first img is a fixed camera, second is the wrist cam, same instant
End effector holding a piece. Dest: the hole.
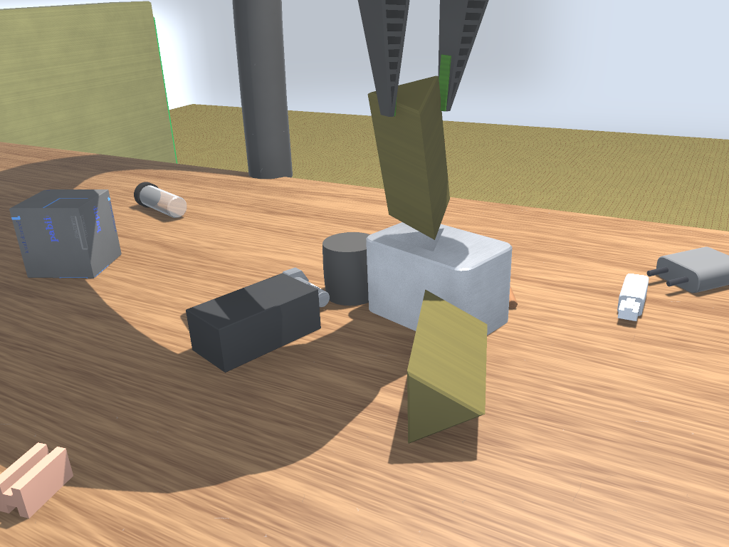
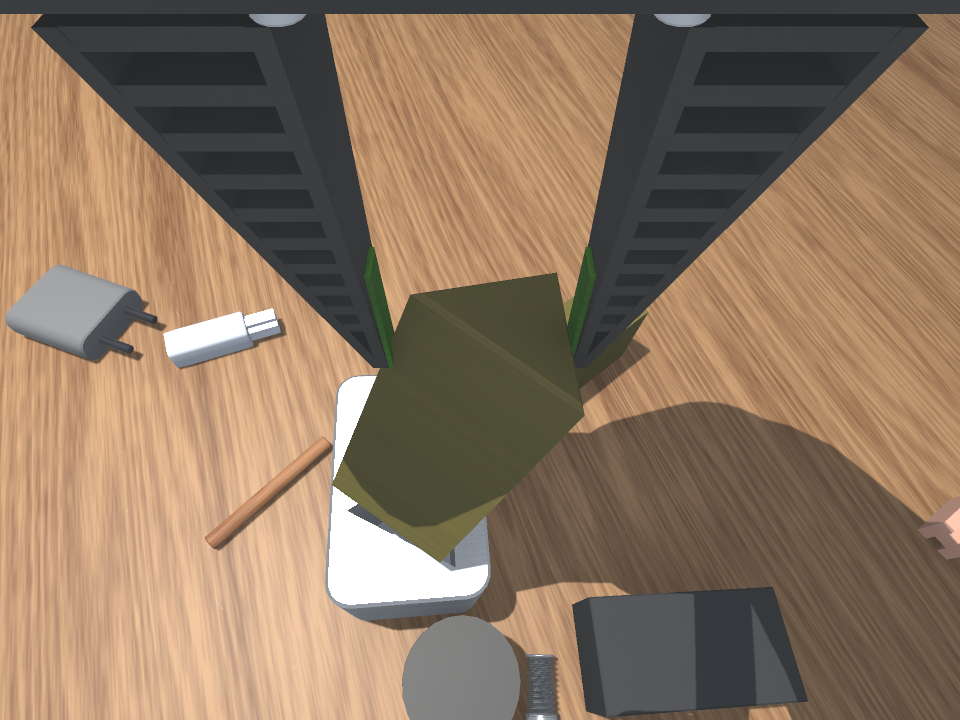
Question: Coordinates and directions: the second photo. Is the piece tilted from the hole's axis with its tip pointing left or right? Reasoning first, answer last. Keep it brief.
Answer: Tip at (404, 496)
50 mm back along its center line: (455, 419)
If it were straight, that would be at (396, 442)
The difference has a component of 57.7 px right
At about 3.81 px/mm, that's 57.7 / 3.81 = 15.1 mm
Its back end leans asin(15.1 / 50) = 18° that way, so its tip points left
Answer: left
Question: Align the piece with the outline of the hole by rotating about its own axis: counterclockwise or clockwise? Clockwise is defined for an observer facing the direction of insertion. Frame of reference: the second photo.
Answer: counterclockwise
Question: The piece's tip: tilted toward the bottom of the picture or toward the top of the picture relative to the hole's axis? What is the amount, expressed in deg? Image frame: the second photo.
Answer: down, 10°
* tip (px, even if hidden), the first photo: (424, 218)
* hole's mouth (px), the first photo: (420, 238)
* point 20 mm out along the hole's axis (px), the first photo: (420, 209)
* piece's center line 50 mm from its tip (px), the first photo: (416, 154)
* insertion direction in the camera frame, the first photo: [0.04, 0.91, 0.41]
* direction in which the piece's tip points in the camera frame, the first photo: [0.16, 0.72, 0.67]
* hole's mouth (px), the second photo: (417, 506)
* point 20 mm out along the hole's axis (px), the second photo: (415, 490)
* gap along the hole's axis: 12.6 mm
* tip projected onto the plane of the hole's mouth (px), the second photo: (406, 506)
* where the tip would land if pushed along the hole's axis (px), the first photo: (424, 236)
